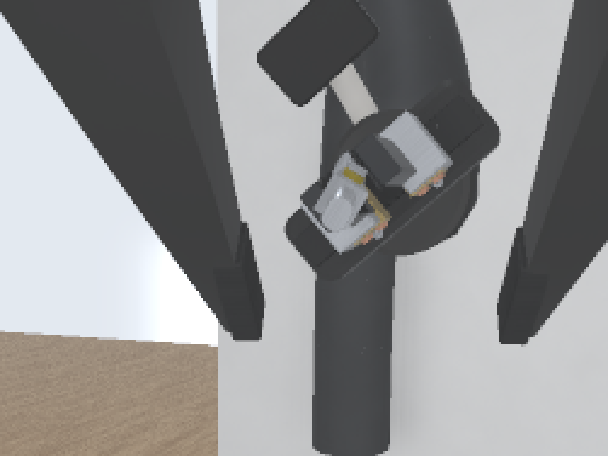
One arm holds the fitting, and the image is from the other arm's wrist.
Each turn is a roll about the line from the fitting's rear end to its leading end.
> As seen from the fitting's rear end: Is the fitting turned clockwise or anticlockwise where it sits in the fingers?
clockwise
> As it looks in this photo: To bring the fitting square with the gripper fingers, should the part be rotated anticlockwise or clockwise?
clockwise
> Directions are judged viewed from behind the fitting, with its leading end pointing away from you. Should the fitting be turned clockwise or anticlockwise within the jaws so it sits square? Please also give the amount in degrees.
18° anticlockwise
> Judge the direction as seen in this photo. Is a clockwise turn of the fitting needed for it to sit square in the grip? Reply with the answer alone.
yes
